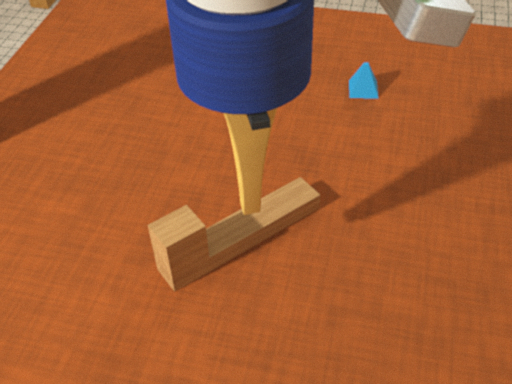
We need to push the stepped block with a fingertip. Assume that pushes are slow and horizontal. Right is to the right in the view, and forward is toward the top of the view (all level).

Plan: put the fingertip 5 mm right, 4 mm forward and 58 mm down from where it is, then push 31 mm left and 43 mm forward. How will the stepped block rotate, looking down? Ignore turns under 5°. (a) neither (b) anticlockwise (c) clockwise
b
